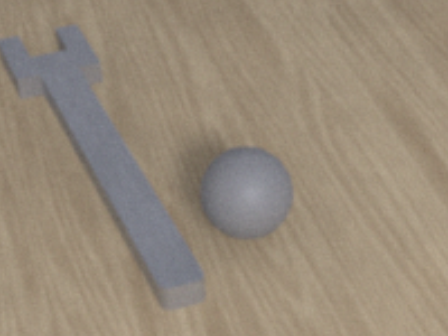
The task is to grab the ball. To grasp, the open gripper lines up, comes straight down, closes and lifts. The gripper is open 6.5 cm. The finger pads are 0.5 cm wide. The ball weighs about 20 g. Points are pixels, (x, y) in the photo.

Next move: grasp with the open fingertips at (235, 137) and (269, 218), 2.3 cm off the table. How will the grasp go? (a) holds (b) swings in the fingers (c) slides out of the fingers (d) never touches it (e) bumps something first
a
